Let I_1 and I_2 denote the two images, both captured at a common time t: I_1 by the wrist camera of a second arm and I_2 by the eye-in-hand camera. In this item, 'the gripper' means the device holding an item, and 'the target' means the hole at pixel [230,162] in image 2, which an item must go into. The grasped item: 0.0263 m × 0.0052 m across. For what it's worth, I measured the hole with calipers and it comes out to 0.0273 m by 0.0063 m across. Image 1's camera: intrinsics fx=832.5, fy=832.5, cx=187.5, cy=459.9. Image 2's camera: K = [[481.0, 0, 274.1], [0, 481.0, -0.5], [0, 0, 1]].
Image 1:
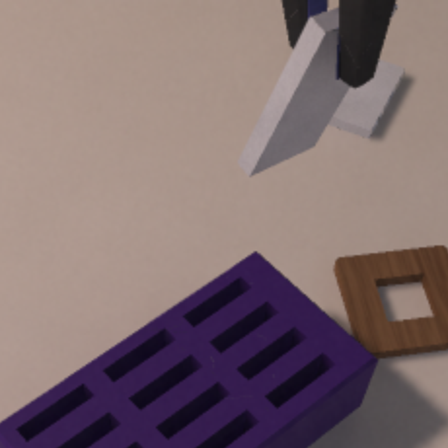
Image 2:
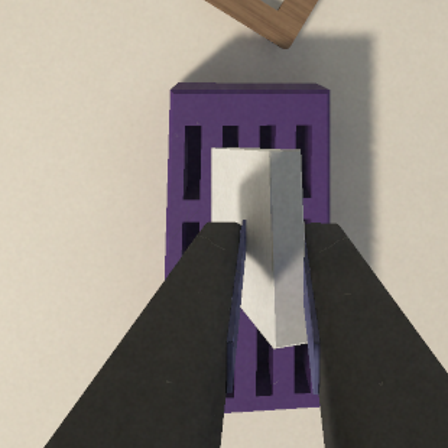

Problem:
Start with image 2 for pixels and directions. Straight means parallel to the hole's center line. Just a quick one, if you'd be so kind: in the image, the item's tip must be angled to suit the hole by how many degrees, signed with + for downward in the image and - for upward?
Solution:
-11°
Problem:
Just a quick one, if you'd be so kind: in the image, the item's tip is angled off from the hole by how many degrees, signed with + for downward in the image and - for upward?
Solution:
+11°
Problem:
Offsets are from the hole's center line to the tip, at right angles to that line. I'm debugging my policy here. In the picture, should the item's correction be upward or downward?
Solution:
Downward
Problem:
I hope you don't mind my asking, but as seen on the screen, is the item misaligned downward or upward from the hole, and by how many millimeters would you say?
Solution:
Upward, 7.1 mm
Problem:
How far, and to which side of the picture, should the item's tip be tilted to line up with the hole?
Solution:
12° to the right
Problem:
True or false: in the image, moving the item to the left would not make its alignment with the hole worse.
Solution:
False
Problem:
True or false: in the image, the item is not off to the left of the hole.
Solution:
False
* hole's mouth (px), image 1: (244, 326)
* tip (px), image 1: (276, 155)
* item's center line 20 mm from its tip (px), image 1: (307, 98)
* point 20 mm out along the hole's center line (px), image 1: (249, 290)
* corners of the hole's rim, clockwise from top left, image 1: (208, 342), (267, 301), (279, 312), (220, 353)
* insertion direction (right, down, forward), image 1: [-0.02, 0.45, 0.89]
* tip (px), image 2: (222, 206)
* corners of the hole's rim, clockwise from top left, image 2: (222, 125), (239, 125), (237, 199), (221, 199)
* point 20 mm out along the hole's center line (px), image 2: (230, 177)
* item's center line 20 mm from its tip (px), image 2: (244, 218)
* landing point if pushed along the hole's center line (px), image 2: (223, 143)
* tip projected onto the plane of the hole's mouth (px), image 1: (254, 311)
